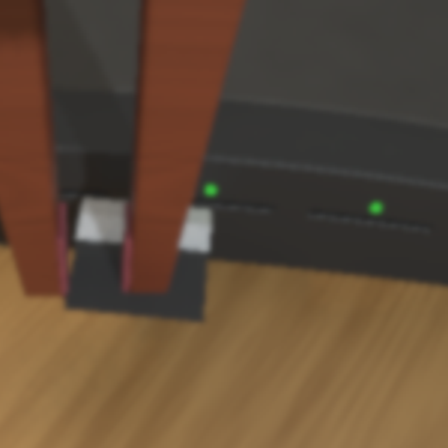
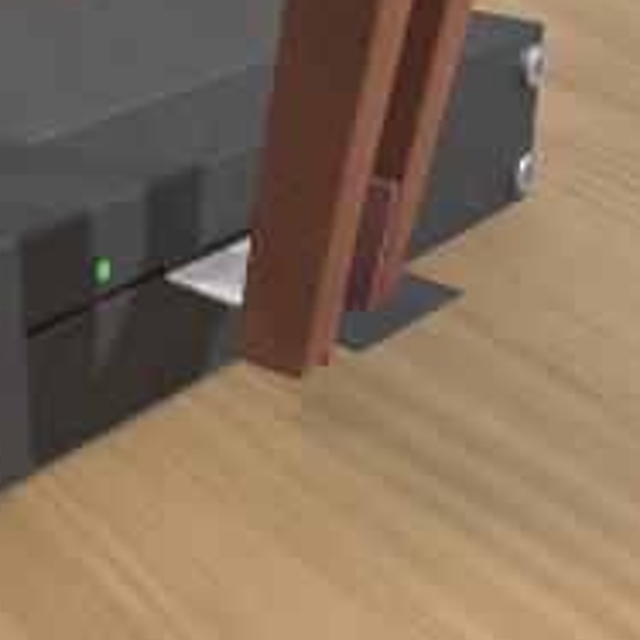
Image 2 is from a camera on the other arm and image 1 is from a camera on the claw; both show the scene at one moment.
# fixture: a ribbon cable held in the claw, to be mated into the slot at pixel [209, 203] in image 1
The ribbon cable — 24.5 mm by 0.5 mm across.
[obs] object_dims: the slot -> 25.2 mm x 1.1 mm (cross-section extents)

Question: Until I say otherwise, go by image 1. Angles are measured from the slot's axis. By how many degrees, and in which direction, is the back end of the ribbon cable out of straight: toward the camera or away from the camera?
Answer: 5°, away from the camera
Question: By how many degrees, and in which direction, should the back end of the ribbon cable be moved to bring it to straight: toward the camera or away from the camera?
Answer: 5°, toward the camera
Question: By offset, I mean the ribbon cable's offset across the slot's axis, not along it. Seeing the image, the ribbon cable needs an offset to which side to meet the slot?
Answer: The right
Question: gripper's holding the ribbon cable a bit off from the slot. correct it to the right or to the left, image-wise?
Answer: to the right
